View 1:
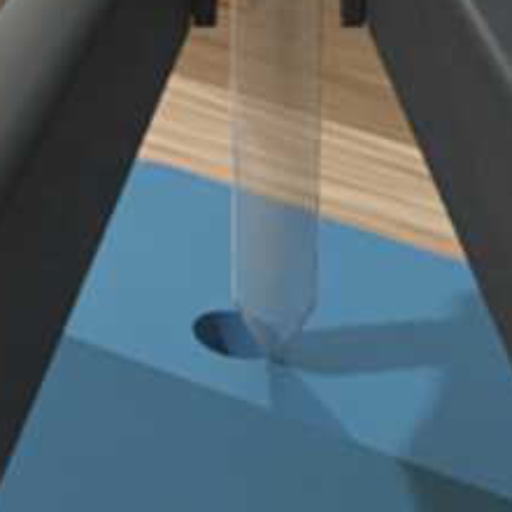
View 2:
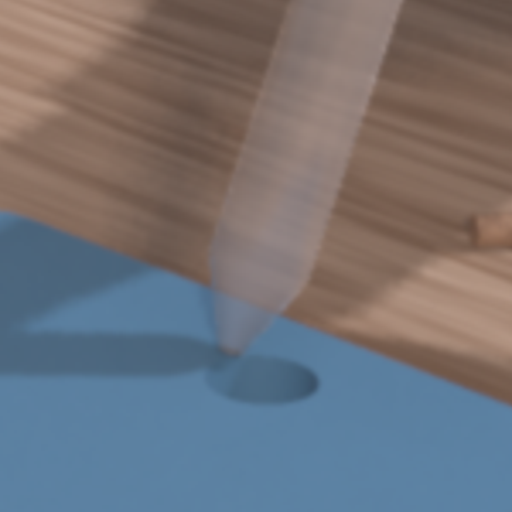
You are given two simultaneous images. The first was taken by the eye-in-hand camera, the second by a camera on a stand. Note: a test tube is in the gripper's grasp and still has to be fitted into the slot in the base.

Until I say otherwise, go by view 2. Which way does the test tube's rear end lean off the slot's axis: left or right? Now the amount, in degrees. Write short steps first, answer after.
Tip at [230, 351]
30 mm back along its center line: [326, 58]
If it were straight, that would be at [247, 59]
The difference has a component of 79.3 px right
At about 10.7 px/mm, that's 79.3 / 10.7 = 7.4 mm
Its rear end leans asin(7.4 / 30) = 14° that way, so its tip points left
Answer: 14° right
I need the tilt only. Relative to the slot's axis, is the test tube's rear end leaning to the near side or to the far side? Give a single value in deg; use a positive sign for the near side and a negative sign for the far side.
-10
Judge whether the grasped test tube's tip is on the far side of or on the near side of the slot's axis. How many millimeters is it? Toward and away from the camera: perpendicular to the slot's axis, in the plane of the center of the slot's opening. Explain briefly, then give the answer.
View 2: tip at [230, 351], slot at [261, 379]
View 1: tip at [275, 353], slot at [236, 334]
Let g be the gap along the axis, d the offset away from view 2's camera, and s the offset to the right in view 2
s ≈ -3.2 mm
In view 2 it looks 2.6 mm out along the axis: 0.91 g + 0.43 d = 2.6
In view 1 it looks -1.1 mm out along the axis: 0.87 g - 0.44 d - 0.2 s = -1.1
Solving: g = 0.5 mm, d = 5.0 mm
Answer: 5.0 mm to the far side
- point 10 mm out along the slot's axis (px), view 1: [252, 259]
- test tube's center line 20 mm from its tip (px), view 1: [276, 218]
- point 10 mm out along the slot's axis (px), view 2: [267, 284]
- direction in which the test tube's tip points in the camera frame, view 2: [-0.28, 0.92, 0.27]
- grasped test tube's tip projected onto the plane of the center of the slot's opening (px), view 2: [230, 355]
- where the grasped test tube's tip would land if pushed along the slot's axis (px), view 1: [274, 356]
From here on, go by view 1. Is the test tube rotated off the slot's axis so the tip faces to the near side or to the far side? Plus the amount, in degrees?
15° to the far side
